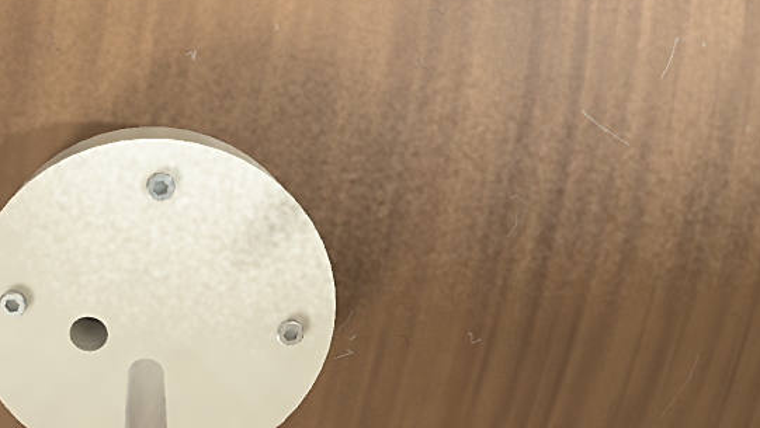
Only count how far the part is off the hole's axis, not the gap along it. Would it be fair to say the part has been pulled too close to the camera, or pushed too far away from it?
pulled
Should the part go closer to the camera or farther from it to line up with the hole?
Farther
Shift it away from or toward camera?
Away
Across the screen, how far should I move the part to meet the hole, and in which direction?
9 mm to the left
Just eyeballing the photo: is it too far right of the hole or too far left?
It's too far right.
